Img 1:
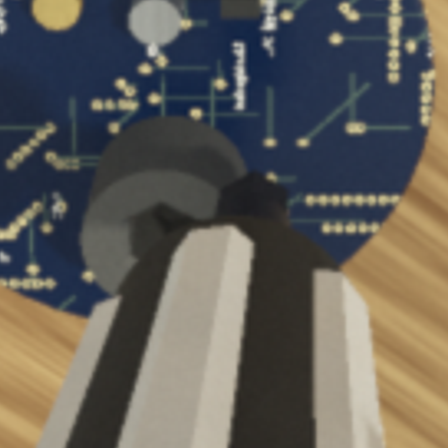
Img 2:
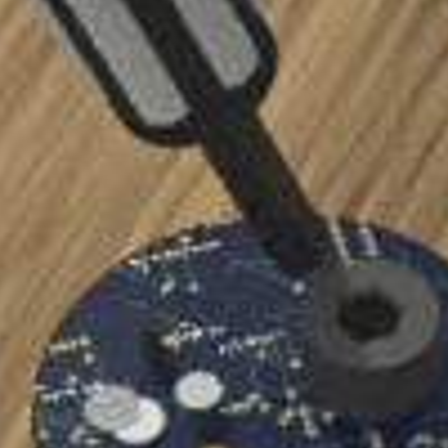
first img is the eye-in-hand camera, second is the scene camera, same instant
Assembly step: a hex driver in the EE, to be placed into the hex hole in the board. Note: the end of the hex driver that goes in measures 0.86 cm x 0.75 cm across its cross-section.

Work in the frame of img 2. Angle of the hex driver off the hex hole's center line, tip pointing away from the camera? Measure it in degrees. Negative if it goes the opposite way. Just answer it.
5
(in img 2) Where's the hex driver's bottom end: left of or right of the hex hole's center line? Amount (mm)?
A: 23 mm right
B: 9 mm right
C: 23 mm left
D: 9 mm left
D
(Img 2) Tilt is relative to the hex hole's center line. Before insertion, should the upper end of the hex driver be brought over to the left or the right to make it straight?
right
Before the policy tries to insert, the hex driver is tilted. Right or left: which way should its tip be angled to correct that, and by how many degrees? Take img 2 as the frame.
Left, 18 degrees
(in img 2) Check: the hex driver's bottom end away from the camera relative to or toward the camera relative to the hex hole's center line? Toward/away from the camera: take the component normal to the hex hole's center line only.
away
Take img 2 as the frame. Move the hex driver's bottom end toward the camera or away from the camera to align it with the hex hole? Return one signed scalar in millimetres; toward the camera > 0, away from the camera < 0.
8
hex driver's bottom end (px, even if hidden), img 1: (254, 208)
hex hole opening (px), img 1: (162, 242)
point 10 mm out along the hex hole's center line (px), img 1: (154, 300)
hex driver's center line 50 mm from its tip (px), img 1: (229, 397)
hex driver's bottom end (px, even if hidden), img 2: (302, 252)
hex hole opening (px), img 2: (369, 313)
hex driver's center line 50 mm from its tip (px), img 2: (168, 31)
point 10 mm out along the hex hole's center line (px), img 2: (369, 265)
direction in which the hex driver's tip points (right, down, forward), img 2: [0.27, 0.53, 0.80]
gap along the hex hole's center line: 3 mm
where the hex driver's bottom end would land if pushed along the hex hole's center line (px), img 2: (302, 264)
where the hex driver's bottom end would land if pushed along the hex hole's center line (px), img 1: (255, 194)
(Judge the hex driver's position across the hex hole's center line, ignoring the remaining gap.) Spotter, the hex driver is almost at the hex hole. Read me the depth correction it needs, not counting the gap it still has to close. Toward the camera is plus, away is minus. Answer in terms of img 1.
-7 mm
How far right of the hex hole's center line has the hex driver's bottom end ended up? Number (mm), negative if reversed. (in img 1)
10
